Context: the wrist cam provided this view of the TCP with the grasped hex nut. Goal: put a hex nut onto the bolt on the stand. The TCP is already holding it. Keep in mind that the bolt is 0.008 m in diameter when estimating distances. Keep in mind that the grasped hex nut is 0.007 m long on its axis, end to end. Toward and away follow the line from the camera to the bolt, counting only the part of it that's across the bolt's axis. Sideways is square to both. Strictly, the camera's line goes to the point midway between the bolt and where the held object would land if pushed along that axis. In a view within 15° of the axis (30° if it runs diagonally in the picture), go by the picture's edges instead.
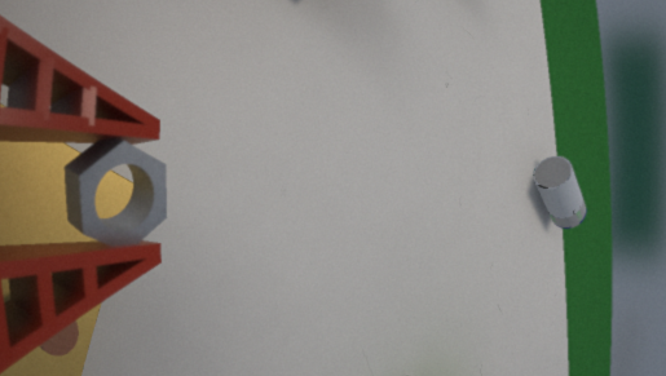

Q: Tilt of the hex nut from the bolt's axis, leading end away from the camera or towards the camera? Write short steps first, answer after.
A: Leading end at (106, 187)
10 mm back along its center line: (135, 203)
If it were straight, that would be at (135, 189)
The difference has a component of 7.2 px away from the camera
At about 7.17 px/mm, that's 7.2 / 7.17 = 1.0 mm
Its back end leans asin(1.0 / 10) = 6° that way, so its leading end points towards the camera
Answer: towards
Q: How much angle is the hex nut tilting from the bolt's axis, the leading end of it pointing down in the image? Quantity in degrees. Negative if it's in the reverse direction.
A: -8
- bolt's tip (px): (58, 333)
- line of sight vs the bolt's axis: 23°
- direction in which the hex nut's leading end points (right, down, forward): [-0.86, -0.22, 0.46]
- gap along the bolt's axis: 13.3 mm
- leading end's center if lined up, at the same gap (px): (86, 357)
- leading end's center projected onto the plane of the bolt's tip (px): (77, 184)
